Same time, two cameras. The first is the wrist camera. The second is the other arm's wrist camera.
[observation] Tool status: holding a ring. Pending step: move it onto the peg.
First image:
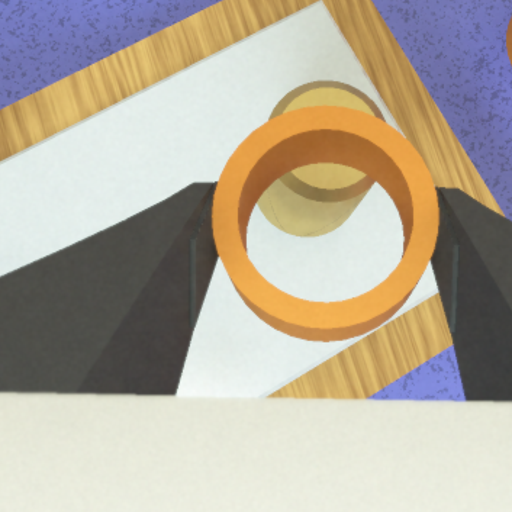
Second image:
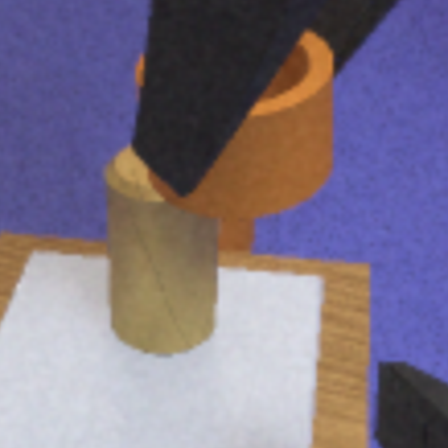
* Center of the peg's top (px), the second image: (162, 162)
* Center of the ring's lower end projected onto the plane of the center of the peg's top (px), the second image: (238, 199)

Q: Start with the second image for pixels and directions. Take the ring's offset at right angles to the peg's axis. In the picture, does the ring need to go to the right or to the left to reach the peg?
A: It needs to go to the left.
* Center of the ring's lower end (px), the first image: (325, 239)

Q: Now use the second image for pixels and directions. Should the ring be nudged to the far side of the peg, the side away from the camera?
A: Yes

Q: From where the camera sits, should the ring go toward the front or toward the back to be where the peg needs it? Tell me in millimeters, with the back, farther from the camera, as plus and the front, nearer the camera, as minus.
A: +13 mm
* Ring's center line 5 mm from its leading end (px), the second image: (238, 141)

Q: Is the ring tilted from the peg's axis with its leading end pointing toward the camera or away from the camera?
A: Away
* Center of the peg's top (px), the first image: (329, 137)
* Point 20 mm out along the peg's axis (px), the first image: (344, 106)
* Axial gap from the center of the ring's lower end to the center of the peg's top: 8 mm

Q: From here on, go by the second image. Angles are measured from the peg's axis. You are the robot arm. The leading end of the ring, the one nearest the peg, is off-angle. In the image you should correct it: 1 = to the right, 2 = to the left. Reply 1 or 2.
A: 2

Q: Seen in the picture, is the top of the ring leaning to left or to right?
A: left
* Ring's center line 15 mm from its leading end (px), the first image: (325, 221)
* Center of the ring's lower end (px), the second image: (239, 164)
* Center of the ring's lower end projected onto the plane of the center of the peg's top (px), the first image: (320, 246)

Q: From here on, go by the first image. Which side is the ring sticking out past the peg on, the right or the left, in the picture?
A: left

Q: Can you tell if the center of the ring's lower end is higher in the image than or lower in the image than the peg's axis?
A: Lower

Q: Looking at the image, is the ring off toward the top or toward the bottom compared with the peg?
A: It's off toward the bottom of the image.
